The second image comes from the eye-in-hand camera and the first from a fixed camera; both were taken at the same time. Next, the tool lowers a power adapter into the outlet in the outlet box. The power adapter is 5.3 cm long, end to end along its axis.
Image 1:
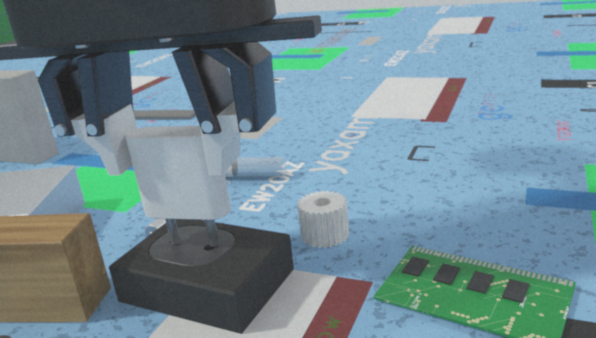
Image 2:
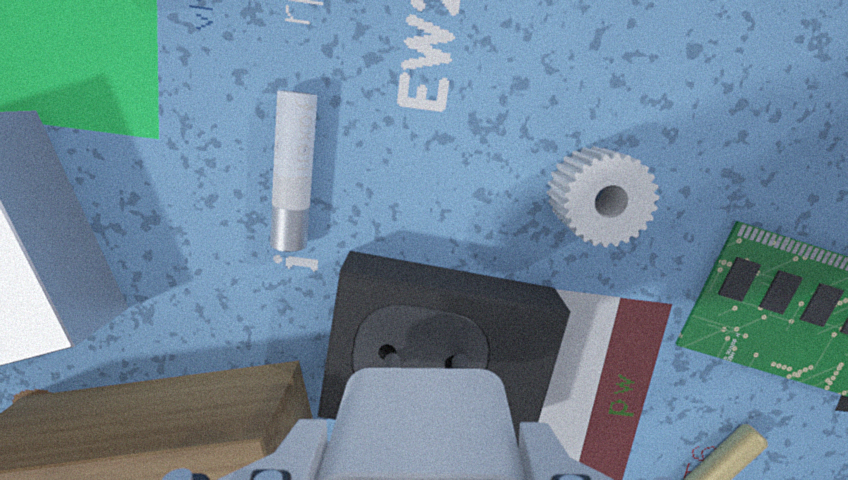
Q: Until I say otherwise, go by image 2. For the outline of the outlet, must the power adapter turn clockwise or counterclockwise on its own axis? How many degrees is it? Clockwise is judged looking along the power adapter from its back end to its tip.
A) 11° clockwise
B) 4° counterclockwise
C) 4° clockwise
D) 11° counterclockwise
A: A
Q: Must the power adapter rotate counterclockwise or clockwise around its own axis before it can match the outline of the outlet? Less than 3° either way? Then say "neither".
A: clockwise
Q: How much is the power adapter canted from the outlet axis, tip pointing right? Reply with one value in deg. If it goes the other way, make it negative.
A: 1
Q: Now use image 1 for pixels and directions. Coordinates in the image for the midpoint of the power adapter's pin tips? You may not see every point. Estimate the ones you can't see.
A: [195, 243]
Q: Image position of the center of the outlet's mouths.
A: [192, 244]
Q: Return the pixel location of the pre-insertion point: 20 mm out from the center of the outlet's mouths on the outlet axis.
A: [183, 204]
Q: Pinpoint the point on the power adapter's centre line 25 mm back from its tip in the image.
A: [183, 193]
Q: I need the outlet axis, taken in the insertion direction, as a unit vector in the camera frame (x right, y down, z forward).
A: [0.10, 0.91, 0.40]
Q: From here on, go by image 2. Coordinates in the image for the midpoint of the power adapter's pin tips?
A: [426, 359]
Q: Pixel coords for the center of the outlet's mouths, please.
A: [420, 358]
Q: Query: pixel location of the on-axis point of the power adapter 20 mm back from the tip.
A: [424, 400]
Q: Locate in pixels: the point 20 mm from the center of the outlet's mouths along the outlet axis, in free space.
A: [419, 398]
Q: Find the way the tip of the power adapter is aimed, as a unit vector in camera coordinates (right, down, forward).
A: [0.02, -0.27, 0.96]
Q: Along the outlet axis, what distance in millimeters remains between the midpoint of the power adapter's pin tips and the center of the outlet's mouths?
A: 0 mm
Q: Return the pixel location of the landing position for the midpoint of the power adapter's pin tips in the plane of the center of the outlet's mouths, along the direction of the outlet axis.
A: [426, 359]
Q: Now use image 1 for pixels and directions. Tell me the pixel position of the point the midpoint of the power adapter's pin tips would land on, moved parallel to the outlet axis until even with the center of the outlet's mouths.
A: [195, 244]
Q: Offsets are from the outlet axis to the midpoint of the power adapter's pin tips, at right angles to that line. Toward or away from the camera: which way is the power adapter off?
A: Toward the camera
